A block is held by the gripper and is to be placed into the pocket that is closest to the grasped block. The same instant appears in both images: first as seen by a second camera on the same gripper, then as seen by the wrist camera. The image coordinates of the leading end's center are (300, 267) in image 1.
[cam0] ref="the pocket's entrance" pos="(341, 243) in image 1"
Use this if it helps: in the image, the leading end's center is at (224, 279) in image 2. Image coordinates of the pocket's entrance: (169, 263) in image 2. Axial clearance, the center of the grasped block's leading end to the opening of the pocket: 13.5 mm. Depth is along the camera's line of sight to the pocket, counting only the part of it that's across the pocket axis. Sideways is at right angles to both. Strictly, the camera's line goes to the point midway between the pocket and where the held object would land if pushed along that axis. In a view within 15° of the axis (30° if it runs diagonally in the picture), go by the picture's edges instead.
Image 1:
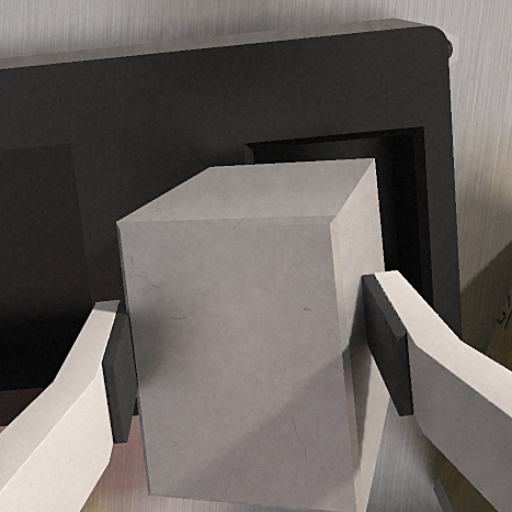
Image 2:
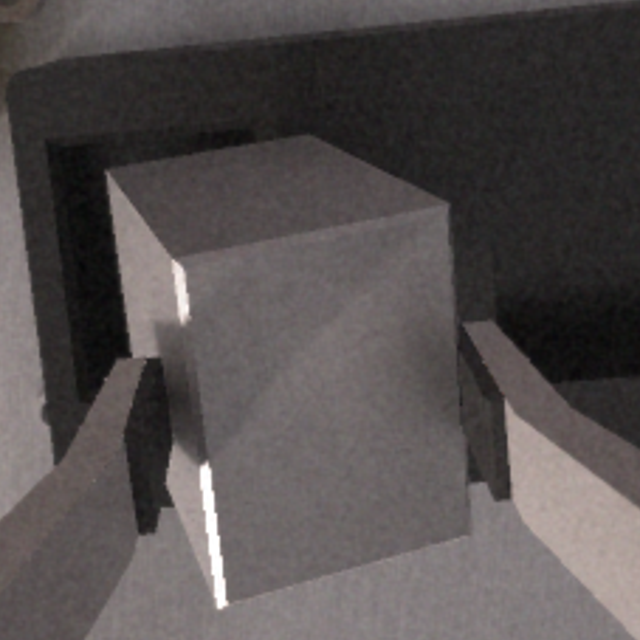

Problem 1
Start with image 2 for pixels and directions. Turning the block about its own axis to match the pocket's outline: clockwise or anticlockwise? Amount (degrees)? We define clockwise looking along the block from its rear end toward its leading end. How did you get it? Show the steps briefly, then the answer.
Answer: Across its leading end, its midline runs from (129, 298) to (314, 260)
Matched to the pocket, that would run from (129, 296) to (314, 262)
So it's rolled about 1° anticlockwise
So: 1° clockwise
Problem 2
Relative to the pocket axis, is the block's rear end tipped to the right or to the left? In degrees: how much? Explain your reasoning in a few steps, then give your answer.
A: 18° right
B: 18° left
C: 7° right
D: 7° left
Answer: Leading end at (224, 279)
50 mm back along its center line: (328, 402)
If it were straight, that would be at (208, 391)
The difference has a component of 120.9 px to the right
At about 7.98 px/mm, that's 120.9 / 7.98 = 15.2 mm
Its rear end leans asin(15.2 / 50) = 18° that way, so its leading end points to the left
So: A
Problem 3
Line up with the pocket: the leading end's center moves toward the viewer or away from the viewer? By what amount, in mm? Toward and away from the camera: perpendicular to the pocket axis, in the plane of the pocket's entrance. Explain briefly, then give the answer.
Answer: Image 2: leading end at (224, 279), pocket at (169, 263)
Image 1: leading end at (300, 267), pocket at (341, 243)
Let g be the gap along the axis, d the offset away from image 2's camera, and s the offset to the right in image 2
s ≈ 10.3 mm
In image 2 it looks -0.6 mm out along the axis: 0.28 g + 0.96 d - 0.09 s = -0.6
In image 1 it looks 1.0 mm out along the axis: 0.35 g - 0.71 d - 0.61 s = 1.0
Solving: g = 13.5 mm, d = -3.6 mm
So: 3.6 mm away
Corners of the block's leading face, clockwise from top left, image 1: (216, 170), (370, 162), (389, 369), (236, 364)
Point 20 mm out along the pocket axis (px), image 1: (356, 274)
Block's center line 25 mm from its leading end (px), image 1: (274, 306)
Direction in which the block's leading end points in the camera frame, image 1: [0.33, -0.12, 0.94]
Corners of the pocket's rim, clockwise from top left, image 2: (56, 148), (254, 129), (279, 376), (87, 392)
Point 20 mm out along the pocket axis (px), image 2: (158, 295)
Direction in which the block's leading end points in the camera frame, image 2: [-0.27, -0.17, 0.95]
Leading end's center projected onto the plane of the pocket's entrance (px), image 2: (226, 259)
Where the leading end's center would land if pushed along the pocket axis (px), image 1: (294, 247)
